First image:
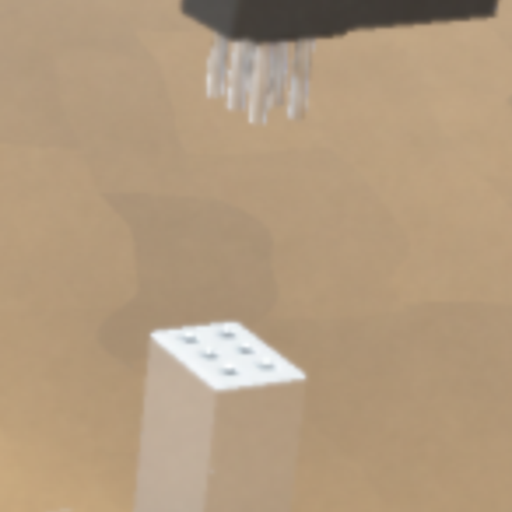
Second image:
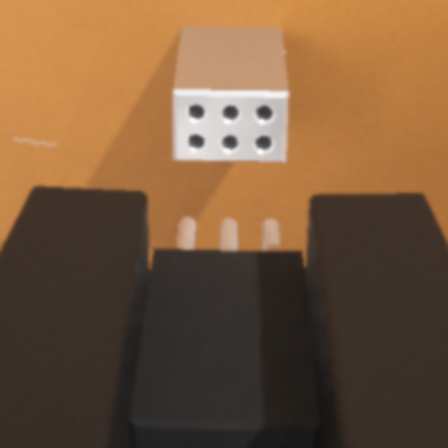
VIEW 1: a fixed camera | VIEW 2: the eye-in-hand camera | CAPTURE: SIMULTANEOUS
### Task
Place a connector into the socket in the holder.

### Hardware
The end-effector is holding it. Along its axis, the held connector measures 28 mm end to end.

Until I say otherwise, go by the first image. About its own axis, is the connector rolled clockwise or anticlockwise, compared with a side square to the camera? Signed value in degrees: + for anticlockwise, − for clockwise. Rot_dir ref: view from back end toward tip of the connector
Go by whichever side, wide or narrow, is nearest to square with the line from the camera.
31
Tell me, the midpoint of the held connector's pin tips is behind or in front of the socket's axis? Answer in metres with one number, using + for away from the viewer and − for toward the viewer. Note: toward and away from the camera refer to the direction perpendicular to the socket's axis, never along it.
0.0001
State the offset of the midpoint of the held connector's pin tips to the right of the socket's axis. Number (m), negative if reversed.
0.0001
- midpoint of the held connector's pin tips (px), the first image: [254, 105]
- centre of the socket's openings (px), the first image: [227, 351]
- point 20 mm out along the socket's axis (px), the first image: [251, 125]
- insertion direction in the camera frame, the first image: [0.00, 0.91, 0.42]
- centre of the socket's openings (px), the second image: [230, 128]
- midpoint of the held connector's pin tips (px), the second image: [228, 242]
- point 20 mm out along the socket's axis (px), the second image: [228, 230]
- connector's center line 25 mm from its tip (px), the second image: [224, 441]
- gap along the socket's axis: 0.0217 m
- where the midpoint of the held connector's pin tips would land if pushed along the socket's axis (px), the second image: [230, 129]
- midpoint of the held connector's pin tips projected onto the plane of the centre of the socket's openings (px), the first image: [228, 351]
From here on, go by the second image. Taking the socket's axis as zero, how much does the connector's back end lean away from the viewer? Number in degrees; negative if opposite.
0
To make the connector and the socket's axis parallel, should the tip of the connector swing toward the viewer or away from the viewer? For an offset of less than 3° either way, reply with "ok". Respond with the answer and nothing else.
ok
